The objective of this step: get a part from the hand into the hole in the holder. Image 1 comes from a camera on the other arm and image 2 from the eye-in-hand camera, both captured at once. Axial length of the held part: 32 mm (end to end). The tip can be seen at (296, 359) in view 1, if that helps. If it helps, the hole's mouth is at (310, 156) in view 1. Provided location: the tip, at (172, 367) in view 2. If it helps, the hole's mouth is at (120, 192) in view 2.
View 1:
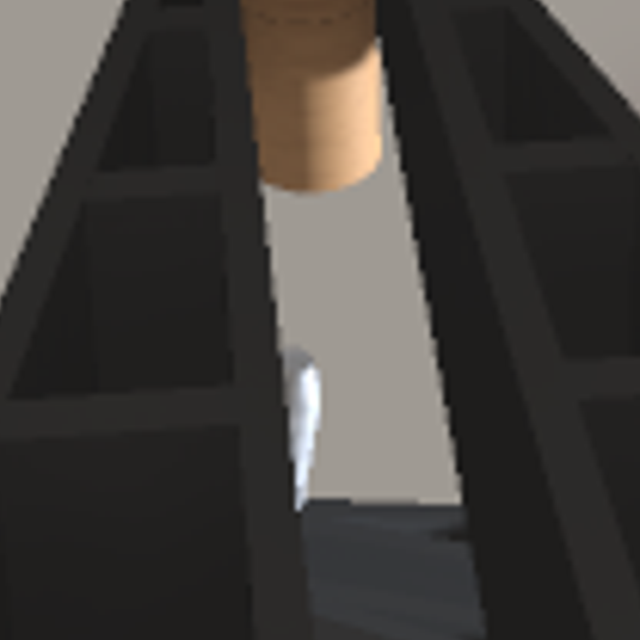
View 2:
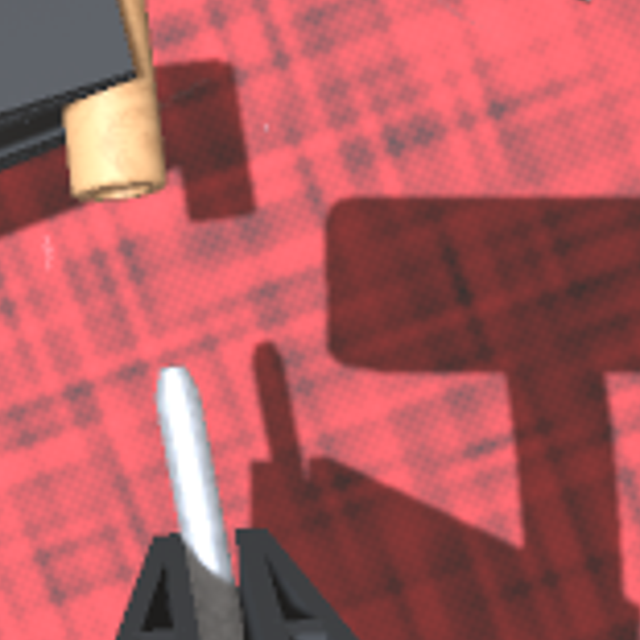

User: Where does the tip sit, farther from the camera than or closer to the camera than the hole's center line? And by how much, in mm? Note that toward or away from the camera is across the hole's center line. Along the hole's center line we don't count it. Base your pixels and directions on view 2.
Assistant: 1 mm farther

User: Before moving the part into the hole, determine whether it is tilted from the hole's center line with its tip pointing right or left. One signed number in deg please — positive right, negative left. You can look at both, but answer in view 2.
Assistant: -4

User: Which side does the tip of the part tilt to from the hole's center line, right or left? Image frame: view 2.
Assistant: left

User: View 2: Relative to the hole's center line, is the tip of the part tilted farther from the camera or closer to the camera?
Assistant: closer
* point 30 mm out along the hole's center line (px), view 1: (325, 487)
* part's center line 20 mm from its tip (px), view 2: (204, 538)
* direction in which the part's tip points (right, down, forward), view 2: [-0.18, -0.98, -0.02]
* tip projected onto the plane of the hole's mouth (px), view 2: (152, 190)
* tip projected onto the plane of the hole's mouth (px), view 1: (285, 133)

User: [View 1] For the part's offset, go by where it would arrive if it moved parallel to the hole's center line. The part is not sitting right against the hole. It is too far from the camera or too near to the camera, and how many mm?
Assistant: Too far from the camera, by 3 mm.

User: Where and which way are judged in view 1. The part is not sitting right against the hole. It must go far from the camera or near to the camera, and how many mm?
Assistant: Near to the camera, by 3 mm.
